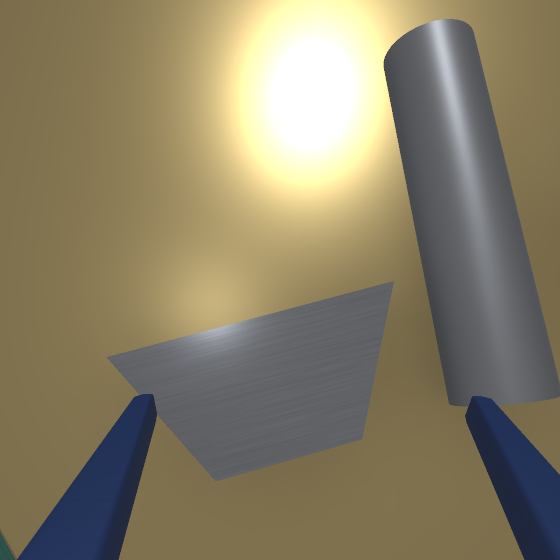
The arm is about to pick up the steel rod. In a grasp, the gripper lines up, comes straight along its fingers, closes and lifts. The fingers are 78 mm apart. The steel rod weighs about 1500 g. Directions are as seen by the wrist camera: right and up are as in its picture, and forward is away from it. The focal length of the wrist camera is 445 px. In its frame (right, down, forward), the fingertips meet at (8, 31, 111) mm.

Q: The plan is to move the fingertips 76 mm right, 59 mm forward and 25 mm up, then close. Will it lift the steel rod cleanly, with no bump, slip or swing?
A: No
